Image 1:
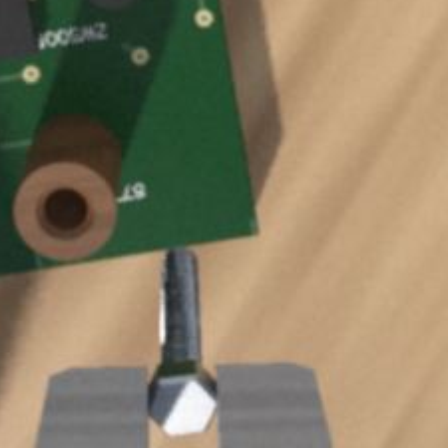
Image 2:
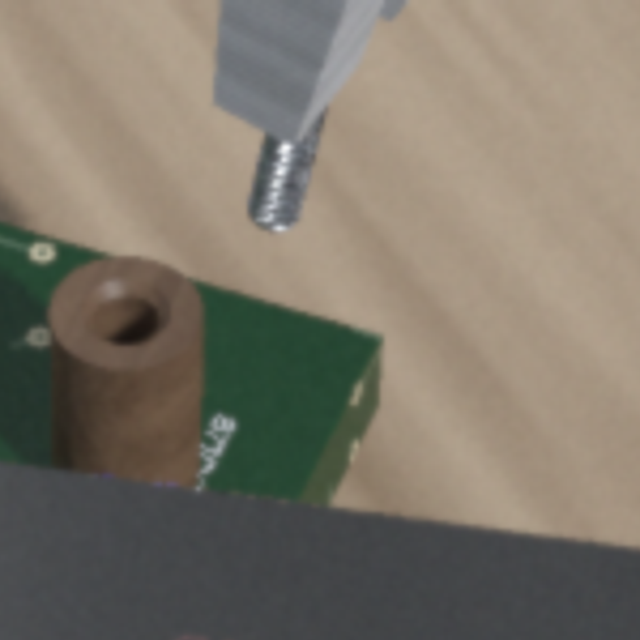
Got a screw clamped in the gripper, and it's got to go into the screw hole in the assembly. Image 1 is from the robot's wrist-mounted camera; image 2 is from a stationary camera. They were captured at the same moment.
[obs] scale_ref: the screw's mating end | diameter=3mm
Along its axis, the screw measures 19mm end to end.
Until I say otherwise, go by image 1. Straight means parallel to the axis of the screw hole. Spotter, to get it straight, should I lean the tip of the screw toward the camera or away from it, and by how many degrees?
Away from the camera, 9°

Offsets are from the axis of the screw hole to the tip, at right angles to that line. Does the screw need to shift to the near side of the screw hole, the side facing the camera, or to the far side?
near

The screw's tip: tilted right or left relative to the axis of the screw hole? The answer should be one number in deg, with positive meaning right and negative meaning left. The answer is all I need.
-1

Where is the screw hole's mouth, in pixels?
(65, 211)

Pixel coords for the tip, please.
(179, 262)

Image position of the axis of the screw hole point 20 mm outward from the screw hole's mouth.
(45, 319)

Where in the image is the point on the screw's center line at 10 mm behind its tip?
(181, 335)

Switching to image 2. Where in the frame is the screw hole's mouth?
(126, 312)

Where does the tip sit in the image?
(273, 212)

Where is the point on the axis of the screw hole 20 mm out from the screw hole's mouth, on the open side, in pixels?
(126, 36)

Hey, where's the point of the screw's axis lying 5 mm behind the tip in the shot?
(288, 151)

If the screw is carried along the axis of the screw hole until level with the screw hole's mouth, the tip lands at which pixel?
(272, 231)

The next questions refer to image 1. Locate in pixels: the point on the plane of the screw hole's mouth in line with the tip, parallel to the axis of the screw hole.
(179, 255)

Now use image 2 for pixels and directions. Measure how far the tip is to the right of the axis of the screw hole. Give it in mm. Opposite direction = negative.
7.9

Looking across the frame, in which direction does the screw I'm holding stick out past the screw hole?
To the right.
